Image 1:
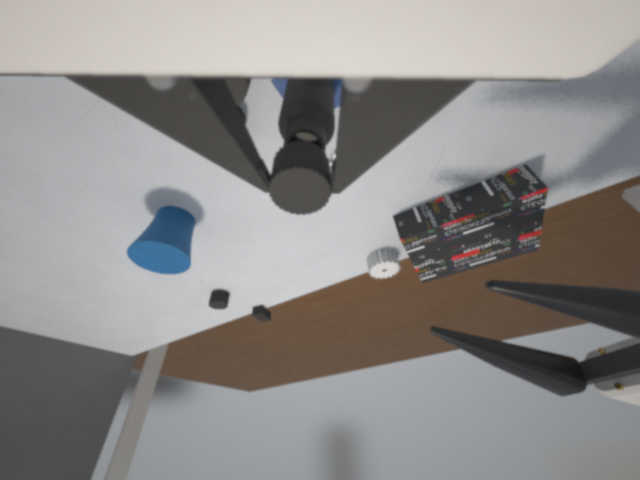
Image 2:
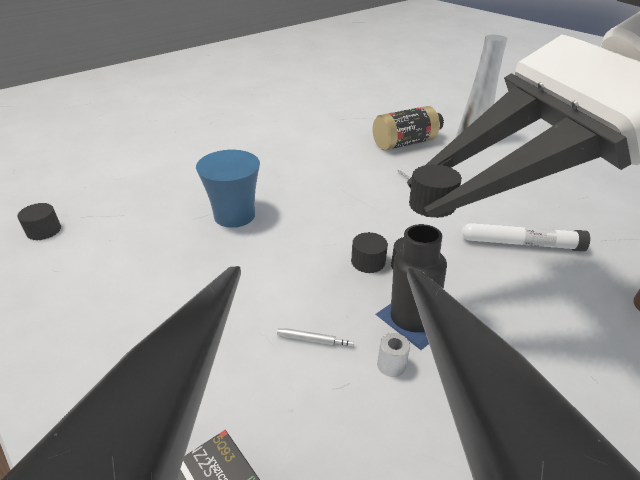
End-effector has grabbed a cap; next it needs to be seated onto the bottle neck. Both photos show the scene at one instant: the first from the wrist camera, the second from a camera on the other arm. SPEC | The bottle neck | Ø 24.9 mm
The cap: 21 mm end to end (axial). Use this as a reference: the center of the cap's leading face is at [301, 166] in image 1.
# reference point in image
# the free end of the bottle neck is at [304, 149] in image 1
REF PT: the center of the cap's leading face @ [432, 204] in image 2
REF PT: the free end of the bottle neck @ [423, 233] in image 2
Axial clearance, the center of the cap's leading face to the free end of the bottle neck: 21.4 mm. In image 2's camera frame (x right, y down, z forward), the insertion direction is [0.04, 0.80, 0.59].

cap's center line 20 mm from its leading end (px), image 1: [300, 192]
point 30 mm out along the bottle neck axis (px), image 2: [427, 193]
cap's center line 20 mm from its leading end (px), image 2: [436, 176]
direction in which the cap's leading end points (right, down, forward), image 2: [0.02, 0.79, 0.62]
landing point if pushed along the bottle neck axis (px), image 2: [429, 233]
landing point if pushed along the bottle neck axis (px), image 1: [304, 142]

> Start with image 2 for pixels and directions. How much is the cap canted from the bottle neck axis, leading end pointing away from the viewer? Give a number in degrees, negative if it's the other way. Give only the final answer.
1

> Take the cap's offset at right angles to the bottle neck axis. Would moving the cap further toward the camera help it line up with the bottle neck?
Yes

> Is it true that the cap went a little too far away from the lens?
Yes

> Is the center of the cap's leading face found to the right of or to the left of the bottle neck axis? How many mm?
right, 3.8 mm

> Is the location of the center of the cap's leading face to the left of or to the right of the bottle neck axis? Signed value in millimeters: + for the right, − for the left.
3.8

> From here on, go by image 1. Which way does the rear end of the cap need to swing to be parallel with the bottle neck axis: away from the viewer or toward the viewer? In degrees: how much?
away, 1°

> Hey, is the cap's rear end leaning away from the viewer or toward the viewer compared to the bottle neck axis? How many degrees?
toward, 1°
